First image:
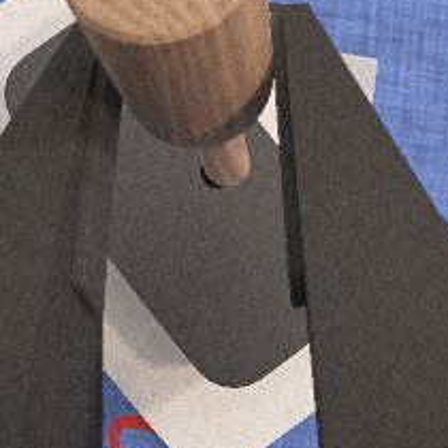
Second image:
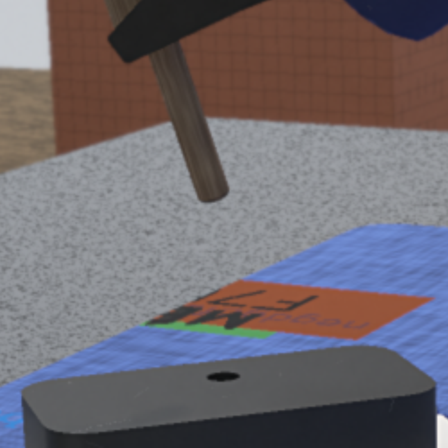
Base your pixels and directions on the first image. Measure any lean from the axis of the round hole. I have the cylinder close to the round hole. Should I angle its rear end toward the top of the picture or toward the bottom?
Bottom

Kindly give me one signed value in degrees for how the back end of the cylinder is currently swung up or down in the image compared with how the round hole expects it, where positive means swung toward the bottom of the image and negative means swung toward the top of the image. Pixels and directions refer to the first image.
-13.8°

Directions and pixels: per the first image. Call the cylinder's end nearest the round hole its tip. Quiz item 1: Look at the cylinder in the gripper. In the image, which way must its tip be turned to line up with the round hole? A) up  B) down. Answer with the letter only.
A

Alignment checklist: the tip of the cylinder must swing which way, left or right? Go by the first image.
left

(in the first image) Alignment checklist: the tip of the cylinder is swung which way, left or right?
right

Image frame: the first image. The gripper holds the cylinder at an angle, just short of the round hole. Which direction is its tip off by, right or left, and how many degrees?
Right, 8.3 degrees
